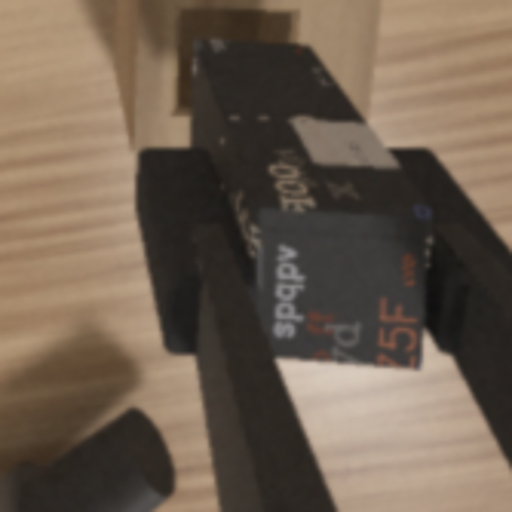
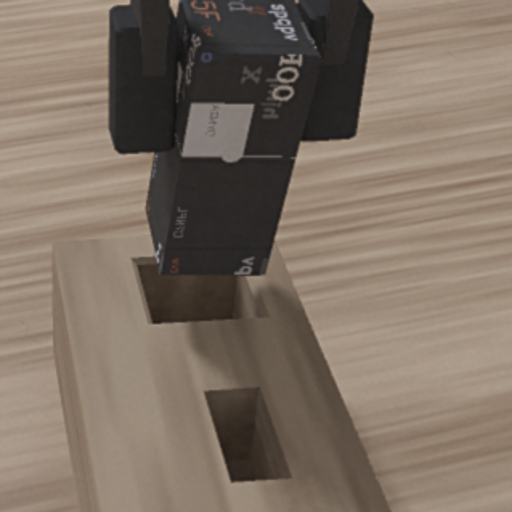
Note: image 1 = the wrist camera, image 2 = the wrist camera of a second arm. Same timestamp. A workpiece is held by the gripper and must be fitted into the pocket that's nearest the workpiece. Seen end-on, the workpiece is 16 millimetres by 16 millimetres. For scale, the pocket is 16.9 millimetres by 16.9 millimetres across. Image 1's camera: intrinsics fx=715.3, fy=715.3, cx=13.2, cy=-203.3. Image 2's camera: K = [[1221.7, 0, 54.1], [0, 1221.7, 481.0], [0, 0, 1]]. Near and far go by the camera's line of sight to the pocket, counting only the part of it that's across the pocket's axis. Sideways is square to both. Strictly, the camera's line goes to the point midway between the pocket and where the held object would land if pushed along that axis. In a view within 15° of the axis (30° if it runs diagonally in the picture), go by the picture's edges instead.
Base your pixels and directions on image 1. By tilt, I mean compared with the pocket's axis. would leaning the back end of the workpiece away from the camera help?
yes

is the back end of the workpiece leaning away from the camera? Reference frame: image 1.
no
